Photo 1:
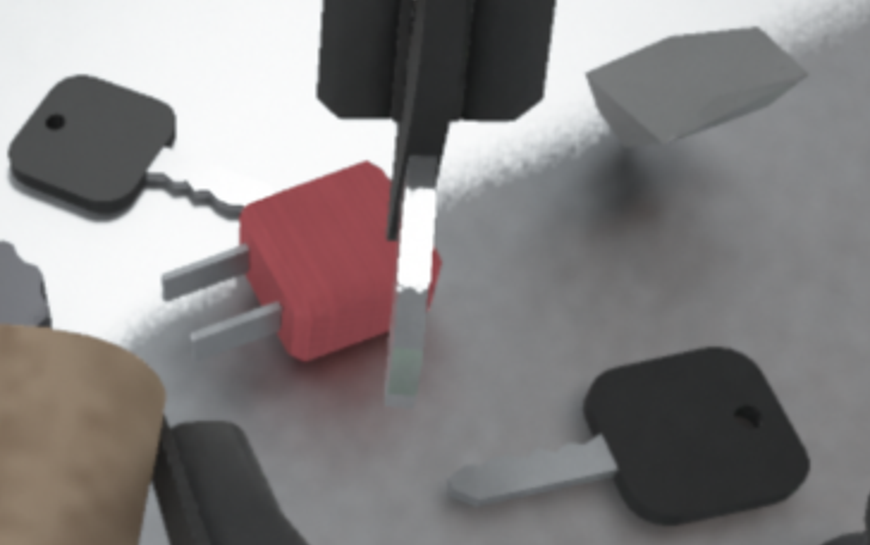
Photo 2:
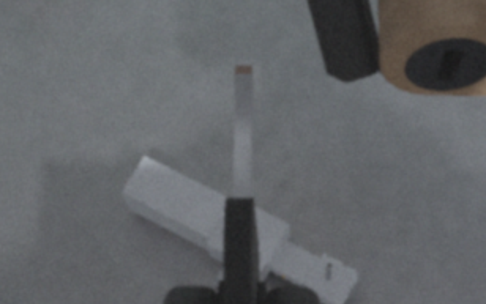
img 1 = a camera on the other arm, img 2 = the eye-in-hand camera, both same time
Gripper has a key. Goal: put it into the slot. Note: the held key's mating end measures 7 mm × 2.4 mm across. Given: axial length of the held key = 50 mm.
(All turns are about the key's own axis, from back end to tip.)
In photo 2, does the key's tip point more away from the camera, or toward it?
Away
